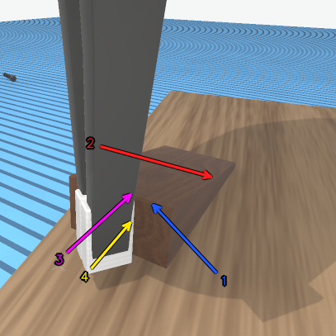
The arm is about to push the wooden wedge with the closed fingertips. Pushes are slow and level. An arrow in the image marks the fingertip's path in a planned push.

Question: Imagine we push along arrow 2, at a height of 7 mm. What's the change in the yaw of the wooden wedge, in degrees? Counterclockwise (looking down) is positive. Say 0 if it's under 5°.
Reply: -48
